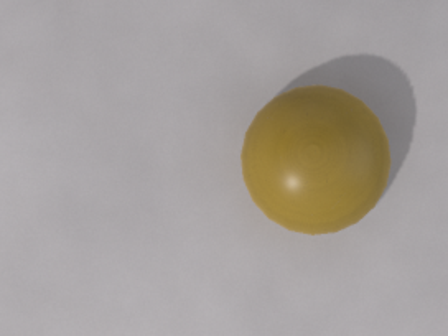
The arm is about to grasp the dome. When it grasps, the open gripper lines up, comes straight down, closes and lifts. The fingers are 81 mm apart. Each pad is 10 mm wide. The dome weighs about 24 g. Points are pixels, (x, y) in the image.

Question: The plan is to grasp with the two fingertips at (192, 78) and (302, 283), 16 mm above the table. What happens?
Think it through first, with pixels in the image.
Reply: Way in: clear.
The fingers overlap it by 3 mm from their tips.
They meet a corner or a slope.
That's too steep for friction to hold.
Answer: It slips out as the fingers close.
